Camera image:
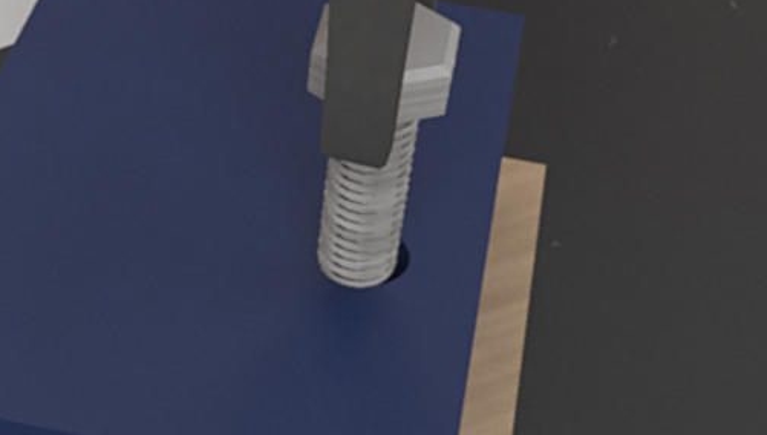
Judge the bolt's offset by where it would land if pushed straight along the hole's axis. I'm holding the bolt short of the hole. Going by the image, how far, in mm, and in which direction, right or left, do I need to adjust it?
1.1 mm, right

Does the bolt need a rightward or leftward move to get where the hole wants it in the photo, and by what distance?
Rightward, 1.1 mm

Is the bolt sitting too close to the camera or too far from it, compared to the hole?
Too close

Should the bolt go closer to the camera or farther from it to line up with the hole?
Farther

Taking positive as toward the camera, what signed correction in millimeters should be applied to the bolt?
-6.0 mm

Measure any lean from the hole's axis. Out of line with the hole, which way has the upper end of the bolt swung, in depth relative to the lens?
Toward the lens

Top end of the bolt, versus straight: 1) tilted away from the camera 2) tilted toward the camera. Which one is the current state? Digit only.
2
